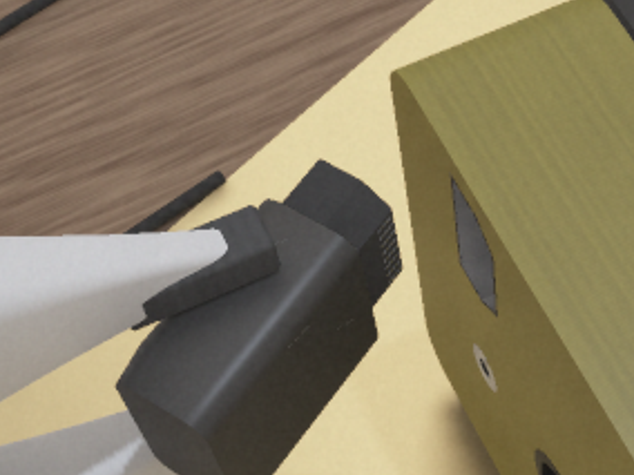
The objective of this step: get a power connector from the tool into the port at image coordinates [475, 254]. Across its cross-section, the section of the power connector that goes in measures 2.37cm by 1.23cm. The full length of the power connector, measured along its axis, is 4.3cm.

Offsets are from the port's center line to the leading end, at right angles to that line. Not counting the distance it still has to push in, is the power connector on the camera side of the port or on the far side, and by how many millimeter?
On the camera side, 7.4 mm.
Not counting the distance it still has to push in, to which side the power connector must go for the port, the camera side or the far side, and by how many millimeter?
To the far side, 7.4 mm.
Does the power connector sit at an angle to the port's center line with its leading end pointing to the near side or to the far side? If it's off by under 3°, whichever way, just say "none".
Far side
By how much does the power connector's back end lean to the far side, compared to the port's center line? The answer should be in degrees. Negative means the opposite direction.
-16
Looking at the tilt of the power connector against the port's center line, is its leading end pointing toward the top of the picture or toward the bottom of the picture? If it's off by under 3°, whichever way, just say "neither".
Up
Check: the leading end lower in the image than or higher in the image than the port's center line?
Higher
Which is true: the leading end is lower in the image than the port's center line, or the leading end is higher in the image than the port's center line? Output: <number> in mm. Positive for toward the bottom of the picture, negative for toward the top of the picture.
-11.3
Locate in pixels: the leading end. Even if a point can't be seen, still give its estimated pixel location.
(364, 220)
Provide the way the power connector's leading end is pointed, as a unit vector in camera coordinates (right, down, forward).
[0.52, -0.72, 0.46]
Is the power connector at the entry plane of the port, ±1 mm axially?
No
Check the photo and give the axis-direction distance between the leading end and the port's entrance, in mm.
14.8 mm
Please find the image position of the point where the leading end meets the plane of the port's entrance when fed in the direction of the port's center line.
(454, 182)
